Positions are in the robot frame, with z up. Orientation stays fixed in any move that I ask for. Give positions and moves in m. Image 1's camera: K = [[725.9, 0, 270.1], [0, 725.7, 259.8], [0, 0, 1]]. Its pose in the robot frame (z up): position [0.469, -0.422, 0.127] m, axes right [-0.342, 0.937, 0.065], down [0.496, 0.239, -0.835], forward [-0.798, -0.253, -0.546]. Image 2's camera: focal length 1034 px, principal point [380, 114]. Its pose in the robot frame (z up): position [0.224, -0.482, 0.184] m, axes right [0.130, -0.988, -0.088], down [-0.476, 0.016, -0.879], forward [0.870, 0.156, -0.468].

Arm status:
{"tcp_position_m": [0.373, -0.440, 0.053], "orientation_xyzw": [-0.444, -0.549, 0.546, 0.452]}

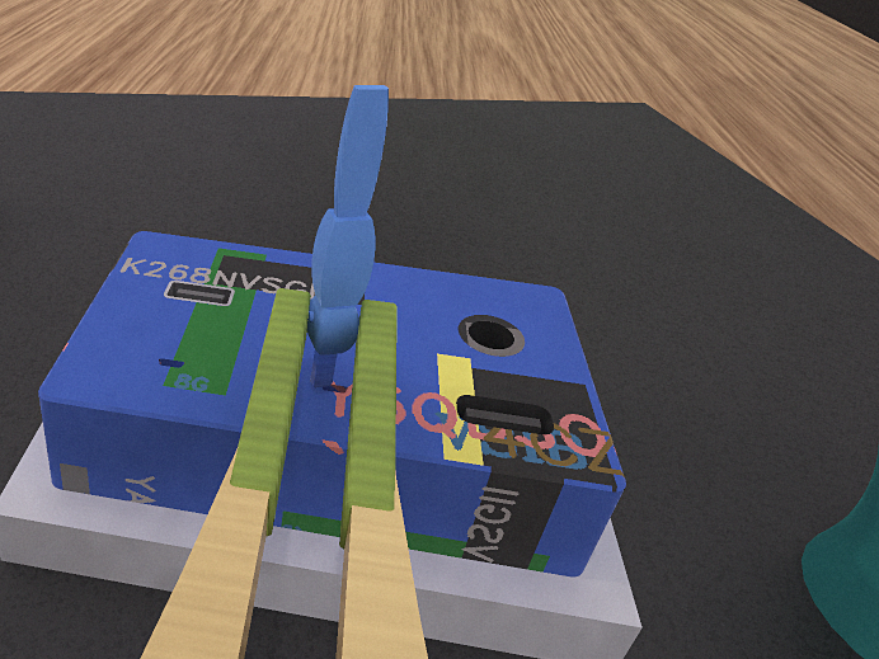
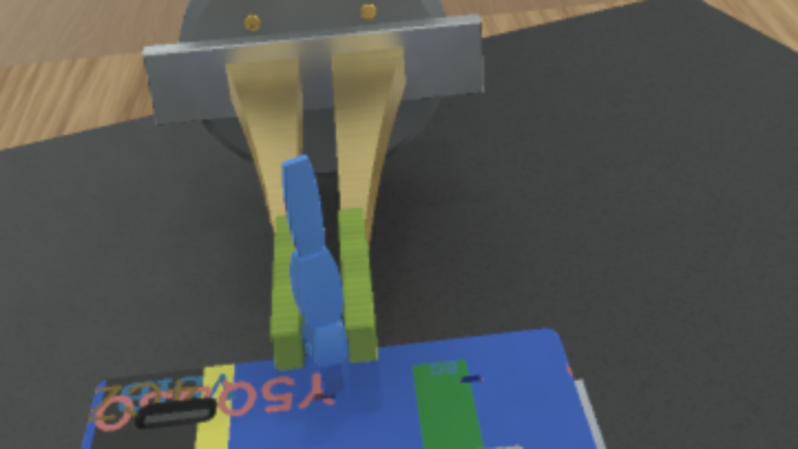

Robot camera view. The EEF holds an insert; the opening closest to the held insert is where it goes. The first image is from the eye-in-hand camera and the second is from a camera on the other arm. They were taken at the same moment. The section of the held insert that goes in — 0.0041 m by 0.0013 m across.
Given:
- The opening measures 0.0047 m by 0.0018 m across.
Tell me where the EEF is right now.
[0.373, -0.440, 0.053]
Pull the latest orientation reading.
[-0.444, -0.549, 0.546, 0.452]
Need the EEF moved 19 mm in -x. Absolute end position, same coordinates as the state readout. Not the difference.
[0.354, -0.440, 0.053]
